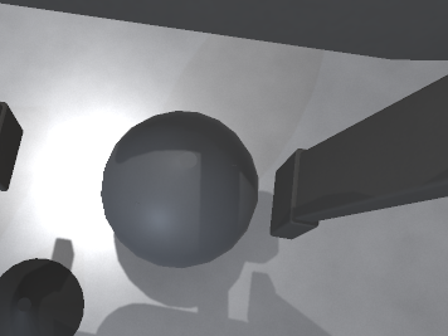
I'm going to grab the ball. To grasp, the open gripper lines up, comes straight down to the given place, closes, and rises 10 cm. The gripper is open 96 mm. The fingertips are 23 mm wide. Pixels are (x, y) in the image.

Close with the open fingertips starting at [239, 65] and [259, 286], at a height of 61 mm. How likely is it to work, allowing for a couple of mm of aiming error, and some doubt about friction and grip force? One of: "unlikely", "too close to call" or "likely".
unlikely
